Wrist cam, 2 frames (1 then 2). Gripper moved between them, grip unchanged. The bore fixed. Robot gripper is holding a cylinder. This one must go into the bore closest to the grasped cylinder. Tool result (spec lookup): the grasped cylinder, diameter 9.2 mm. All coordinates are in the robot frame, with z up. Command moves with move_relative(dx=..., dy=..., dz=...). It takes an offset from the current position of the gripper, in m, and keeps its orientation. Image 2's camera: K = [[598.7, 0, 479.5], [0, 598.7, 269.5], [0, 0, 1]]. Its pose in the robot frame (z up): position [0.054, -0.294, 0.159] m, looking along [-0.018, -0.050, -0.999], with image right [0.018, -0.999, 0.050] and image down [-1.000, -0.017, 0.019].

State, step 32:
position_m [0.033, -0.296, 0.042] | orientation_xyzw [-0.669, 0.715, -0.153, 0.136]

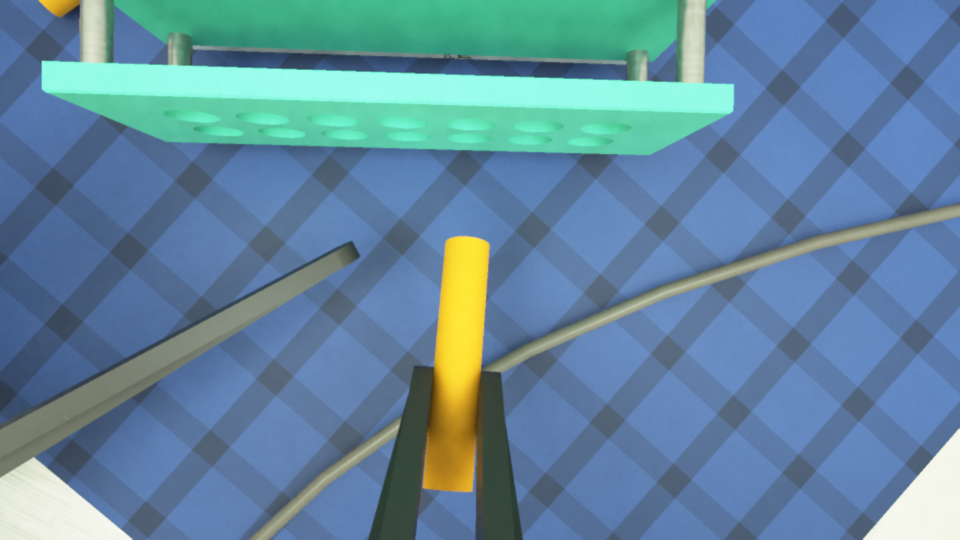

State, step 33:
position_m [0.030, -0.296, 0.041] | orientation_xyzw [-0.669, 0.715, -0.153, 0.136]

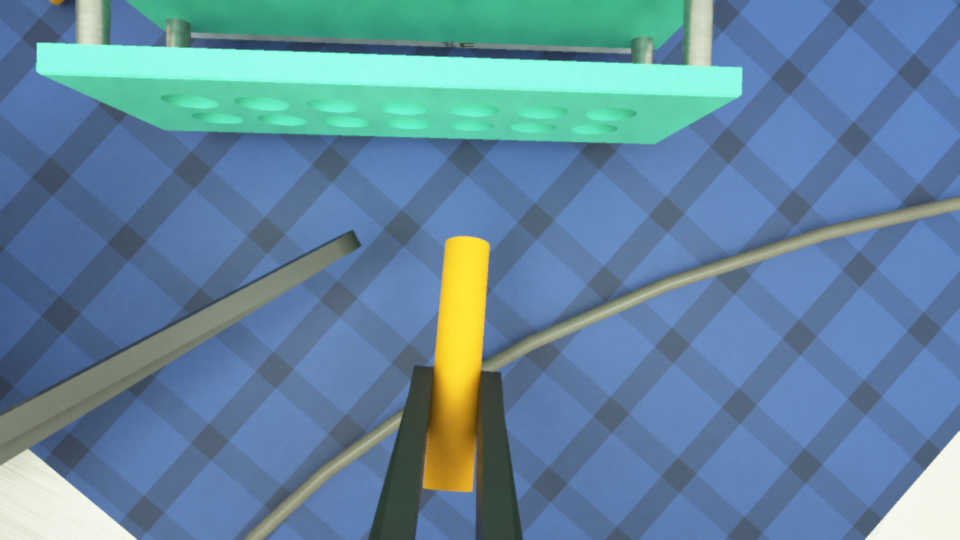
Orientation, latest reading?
[-0.669, 0.715, -0.153, 0.136]
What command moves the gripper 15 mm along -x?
move_relative(dx=-0.015, dy=0.000, dz=0.000)
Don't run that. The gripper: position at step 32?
[0.033, -0.296, 0.042]
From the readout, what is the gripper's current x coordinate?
0.030 m
